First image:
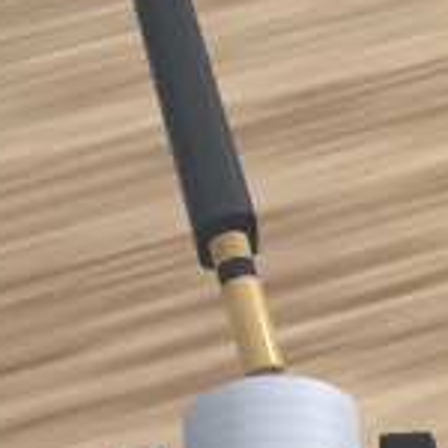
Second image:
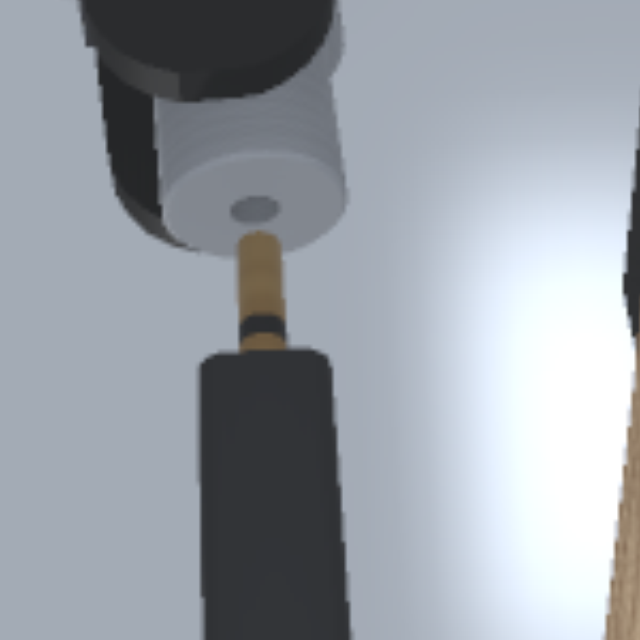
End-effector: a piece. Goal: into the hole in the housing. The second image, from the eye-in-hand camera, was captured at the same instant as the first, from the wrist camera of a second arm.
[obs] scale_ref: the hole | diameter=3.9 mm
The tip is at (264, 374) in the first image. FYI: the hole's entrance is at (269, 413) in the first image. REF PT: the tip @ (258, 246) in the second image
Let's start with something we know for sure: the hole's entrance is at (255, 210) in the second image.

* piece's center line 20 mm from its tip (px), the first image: (210, 178)
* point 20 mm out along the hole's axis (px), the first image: (251, 209)
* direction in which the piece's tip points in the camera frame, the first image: [0.20, 0.71, -0.67]
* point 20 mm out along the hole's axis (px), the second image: (279, 434)
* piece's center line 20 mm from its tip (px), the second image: (268, 450)
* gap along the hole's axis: 3.5 mm
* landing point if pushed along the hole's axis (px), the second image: (254, 209)
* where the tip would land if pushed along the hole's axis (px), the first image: (268, 413)
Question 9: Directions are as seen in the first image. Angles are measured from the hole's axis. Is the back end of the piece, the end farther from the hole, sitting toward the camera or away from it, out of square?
Toward the camera
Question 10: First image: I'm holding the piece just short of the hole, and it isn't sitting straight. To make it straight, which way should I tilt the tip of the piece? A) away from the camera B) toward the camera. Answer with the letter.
B
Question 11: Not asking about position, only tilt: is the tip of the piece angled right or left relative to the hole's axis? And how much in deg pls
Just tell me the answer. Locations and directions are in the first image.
right, 10 degrees
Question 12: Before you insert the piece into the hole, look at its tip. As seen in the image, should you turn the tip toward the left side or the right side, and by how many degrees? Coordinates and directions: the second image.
The left side, 3 degrees
